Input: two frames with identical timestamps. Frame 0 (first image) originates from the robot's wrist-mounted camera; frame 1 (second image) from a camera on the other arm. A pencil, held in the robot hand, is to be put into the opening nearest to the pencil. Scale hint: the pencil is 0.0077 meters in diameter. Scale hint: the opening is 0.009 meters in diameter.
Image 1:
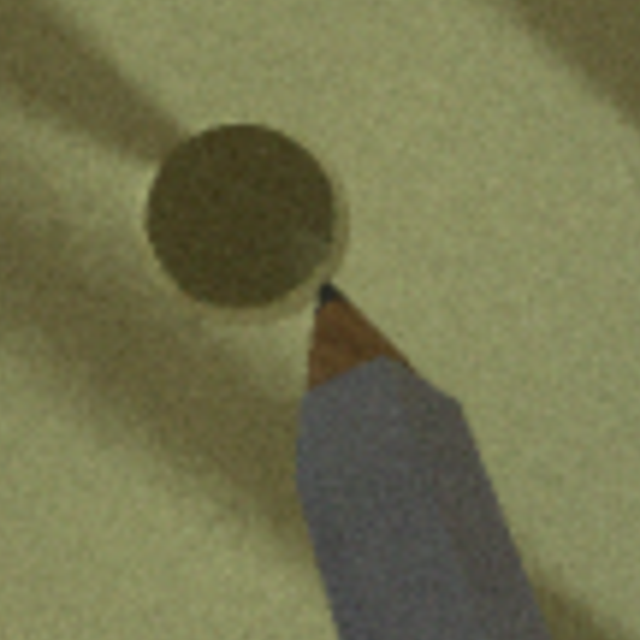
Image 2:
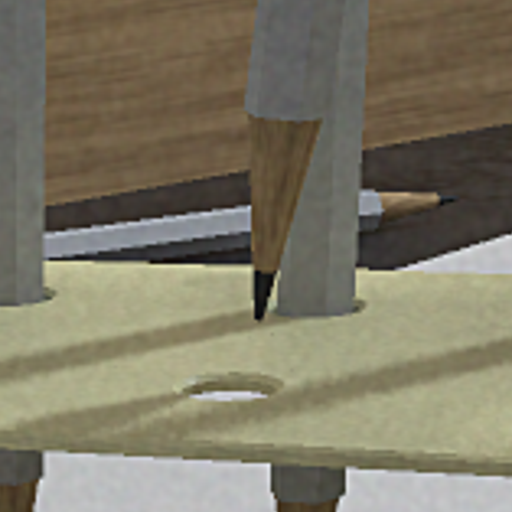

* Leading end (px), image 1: [327, 289]
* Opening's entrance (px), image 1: [242, 221]
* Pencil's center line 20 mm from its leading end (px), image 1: [382, 457]
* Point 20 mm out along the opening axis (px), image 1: [277, 336]
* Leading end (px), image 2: [258, 319]
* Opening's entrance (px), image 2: [228, 386]
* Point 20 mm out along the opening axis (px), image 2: [235, 161]
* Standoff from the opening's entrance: 0.53 cm
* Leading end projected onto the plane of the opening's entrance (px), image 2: [256, 377]
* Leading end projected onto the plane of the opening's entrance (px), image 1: [316, 260]

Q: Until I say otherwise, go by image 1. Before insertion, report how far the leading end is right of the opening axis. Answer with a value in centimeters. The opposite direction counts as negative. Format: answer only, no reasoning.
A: 0.34

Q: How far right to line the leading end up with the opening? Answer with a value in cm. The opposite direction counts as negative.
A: -0.34

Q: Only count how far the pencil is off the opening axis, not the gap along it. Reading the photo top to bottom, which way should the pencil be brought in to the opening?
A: Toward the top

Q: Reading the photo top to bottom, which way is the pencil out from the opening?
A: Toward the bottom

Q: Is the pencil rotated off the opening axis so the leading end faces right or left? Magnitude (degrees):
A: 1° left

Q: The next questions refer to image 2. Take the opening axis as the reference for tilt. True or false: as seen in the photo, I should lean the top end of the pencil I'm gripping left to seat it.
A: True

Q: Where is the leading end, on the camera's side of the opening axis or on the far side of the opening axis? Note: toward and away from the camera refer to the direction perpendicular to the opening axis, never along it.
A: Far side

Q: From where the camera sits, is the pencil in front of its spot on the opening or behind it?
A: behind
